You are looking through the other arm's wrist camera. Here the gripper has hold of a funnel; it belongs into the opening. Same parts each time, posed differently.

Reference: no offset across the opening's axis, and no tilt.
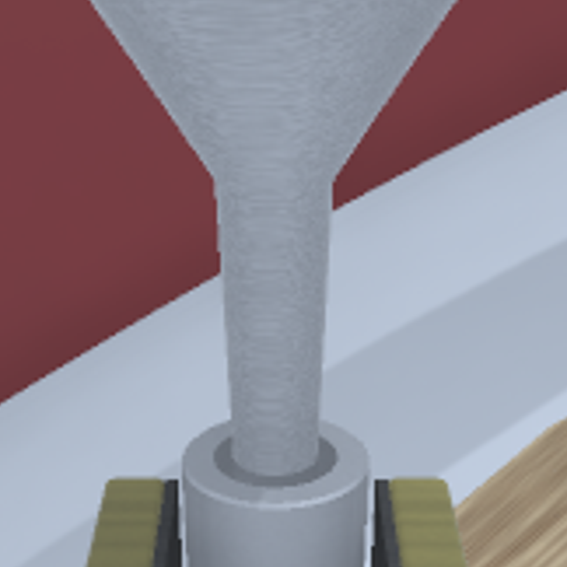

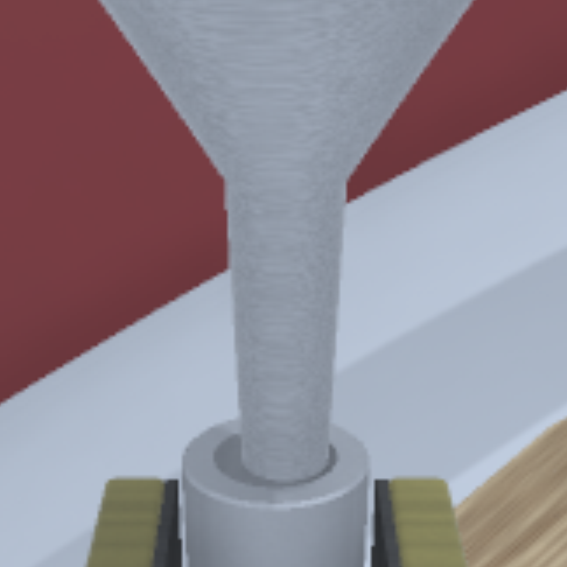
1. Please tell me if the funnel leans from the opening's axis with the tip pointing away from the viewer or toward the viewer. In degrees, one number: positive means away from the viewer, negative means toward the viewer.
1.5
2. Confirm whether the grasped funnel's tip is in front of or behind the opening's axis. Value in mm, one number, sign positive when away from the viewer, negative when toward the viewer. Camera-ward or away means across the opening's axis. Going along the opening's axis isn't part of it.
-3
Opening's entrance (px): (275, 455)
